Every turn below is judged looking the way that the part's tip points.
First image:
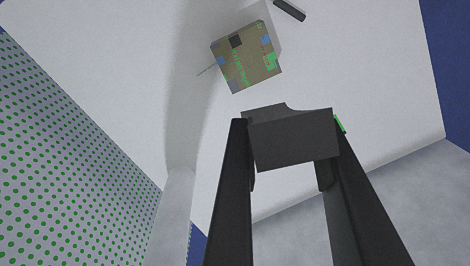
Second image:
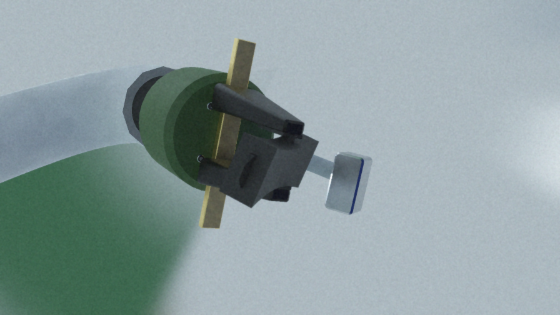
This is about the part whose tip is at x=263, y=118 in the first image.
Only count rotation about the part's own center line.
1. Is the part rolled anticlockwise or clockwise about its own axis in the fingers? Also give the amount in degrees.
anticlockwise, 12°

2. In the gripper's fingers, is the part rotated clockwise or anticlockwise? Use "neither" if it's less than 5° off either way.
anticlockwise
